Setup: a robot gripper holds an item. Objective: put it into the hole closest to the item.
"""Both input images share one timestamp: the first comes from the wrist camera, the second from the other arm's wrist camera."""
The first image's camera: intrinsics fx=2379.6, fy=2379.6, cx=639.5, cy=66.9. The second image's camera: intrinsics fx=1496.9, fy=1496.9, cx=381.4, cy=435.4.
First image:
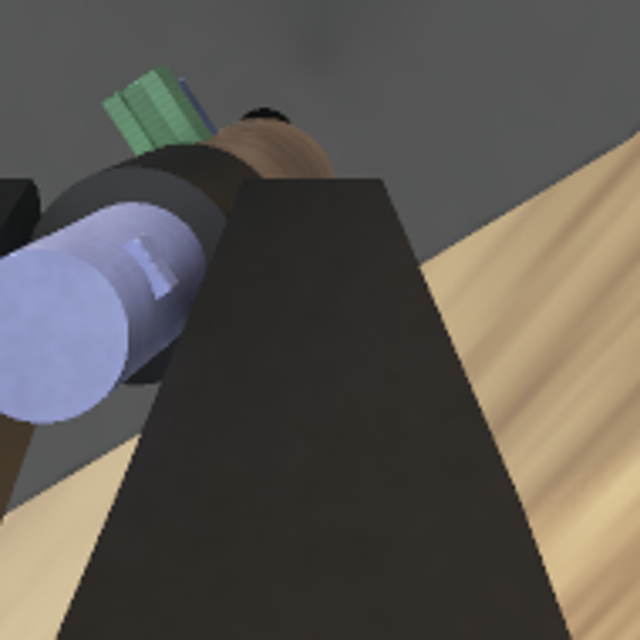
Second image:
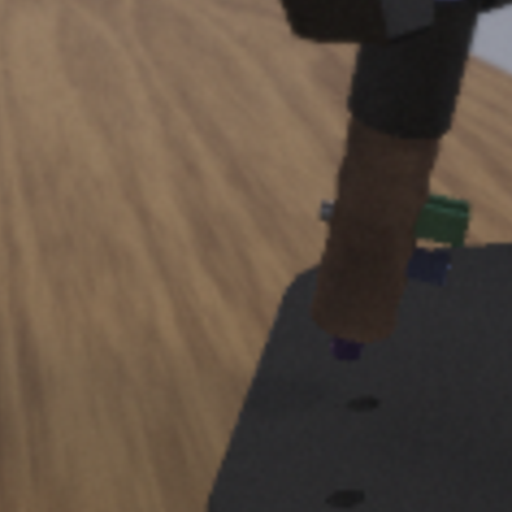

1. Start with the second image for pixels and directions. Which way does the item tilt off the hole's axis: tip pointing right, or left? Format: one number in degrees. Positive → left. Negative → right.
16

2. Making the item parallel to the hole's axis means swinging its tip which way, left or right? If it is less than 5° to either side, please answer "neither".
right

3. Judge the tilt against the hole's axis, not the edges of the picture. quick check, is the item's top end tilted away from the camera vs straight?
no

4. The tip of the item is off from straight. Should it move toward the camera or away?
toward

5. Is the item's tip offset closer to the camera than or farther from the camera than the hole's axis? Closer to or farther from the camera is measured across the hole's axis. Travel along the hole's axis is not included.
closer

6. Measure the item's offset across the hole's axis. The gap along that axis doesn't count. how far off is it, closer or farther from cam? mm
closer, 0.9 mm

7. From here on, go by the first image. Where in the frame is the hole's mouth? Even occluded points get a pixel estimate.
(265, 134)

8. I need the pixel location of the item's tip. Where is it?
(274, 185)

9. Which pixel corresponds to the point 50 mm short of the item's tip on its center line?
(104, 295)

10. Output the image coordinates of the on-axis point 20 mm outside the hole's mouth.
(220, 274)

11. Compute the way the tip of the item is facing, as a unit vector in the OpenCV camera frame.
[0.01, -0.05, 1.00]

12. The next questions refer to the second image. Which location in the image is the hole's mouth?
(363, 404)

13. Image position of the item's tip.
(344, 352)

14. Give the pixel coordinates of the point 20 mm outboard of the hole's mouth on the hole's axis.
(343, 238)

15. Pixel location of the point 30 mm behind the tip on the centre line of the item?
(399, 112)

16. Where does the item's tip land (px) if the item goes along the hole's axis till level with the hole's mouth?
(351, 408)

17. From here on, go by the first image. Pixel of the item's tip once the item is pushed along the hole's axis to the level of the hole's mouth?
(287, 140)
